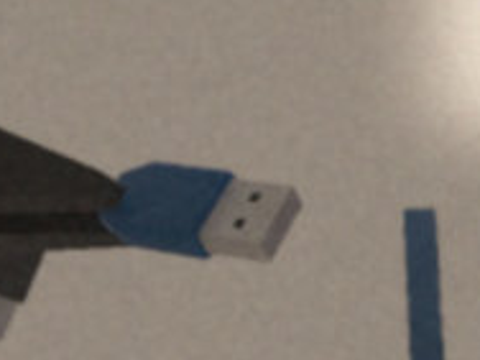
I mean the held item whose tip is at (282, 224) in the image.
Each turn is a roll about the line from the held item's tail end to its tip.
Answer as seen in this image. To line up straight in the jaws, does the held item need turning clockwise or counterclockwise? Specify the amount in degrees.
Counterclockwise, 19.2°
